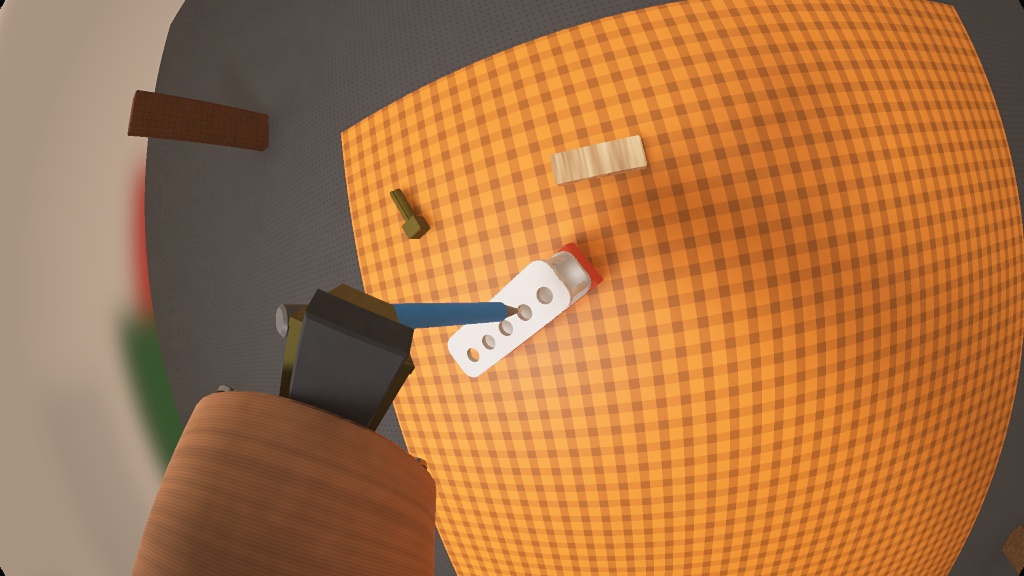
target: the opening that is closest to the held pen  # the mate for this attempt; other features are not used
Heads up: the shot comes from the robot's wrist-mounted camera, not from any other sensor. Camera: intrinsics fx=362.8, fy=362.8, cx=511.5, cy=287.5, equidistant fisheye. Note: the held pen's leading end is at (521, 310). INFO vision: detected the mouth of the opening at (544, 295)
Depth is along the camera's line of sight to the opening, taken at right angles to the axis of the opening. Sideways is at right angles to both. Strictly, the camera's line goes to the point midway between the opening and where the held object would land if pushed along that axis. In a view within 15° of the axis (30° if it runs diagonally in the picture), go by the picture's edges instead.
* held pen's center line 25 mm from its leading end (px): (490, 312)
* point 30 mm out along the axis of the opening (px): (522, 308)
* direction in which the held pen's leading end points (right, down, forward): [0.58, 0.02, 0.81]
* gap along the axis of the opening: 36 mm
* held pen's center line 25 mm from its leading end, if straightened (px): (496, 325)
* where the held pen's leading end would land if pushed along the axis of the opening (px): (548, 294)

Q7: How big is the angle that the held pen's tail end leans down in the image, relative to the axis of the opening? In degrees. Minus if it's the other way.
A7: -15

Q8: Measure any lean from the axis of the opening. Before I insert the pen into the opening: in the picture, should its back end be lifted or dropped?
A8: Dropped

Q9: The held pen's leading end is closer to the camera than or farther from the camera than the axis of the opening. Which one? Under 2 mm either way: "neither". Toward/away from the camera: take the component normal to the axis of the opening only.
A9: closer

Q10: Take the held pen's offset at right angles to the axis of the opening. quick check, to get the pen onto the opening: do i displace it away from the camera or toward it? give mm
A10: away from the camera, 3 mm
